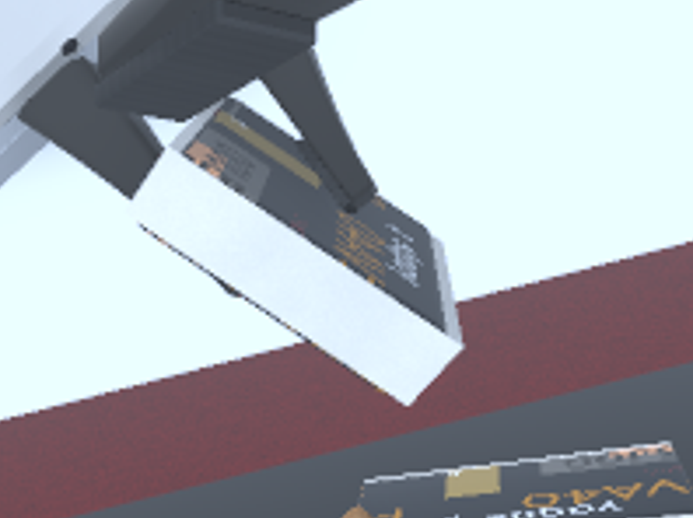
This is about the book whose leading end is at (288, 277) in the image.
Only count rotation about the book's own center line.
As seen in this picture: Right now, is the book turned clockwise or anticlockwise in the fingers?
anticlockwise

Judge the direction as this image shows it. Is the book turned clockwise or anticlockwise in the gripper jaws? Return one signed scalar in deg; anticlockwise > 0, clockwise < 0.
17

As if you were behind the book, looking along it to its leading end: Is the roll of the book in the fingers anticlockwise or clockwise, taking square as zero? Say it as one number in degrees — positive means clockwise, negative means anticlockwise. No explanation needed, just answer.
17

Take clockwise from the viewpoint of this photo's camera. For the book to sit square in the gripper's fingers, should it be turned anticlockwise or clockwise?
clockwise
